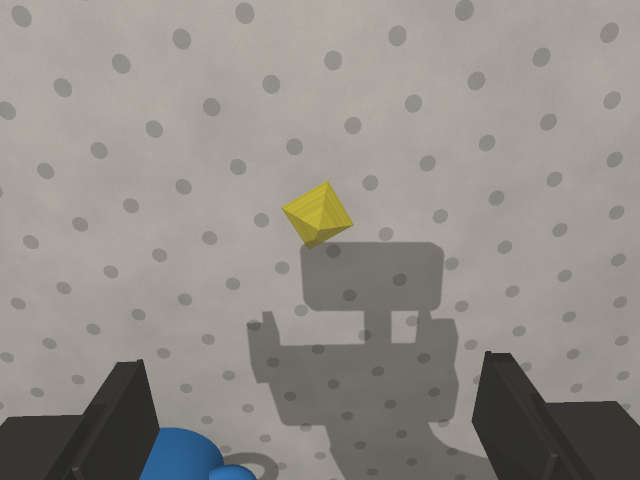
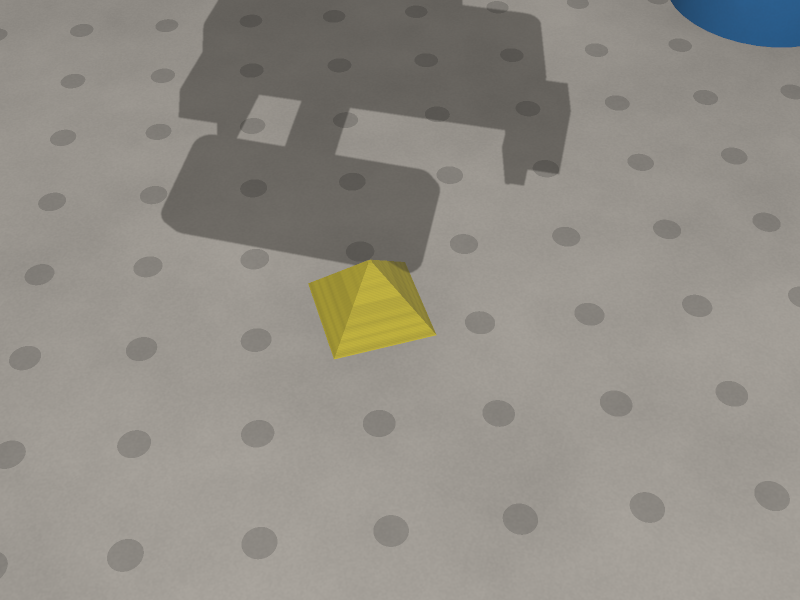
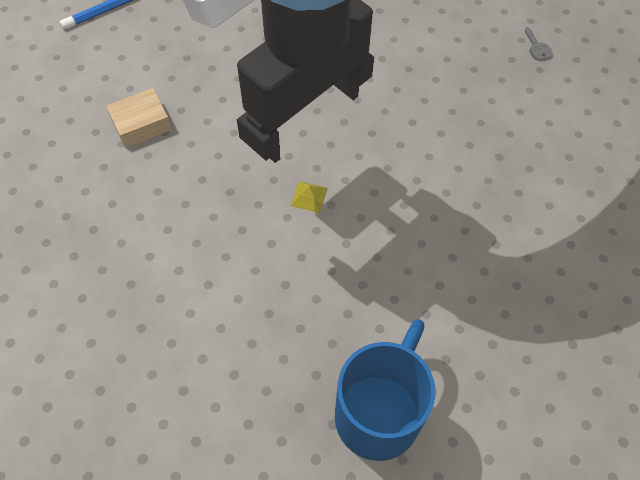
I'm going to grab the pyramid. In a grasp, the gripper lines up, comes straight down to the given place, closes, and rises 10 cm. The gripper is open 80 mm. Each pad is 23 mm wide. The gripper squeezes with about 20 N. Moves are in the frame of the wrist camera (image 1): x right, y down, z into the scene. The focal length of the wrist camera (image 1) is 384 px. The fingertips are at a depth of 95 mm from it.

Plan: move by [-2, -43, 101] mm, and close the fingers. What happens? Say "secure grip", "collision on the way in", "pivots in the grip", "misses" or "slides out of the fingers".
slides out of the fingers
